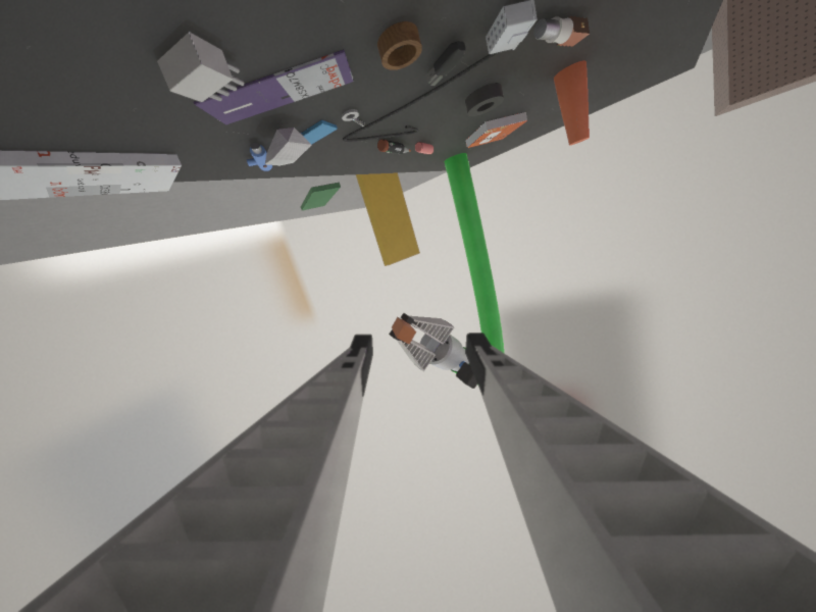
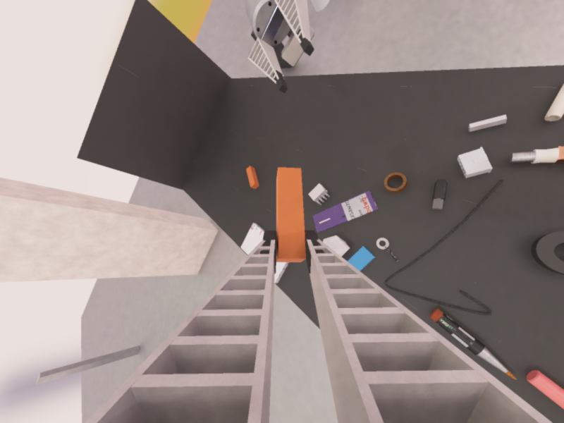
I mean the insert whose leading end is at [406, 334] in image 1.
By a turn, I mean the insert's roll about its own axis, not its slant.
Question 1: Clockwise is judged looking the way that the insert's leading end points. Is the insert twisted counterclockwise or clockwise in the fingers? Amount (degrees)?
Clockwise, 5 deg
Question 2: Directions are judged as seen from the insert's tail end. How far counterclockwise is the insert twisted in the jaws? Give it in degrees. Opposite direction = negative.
-5
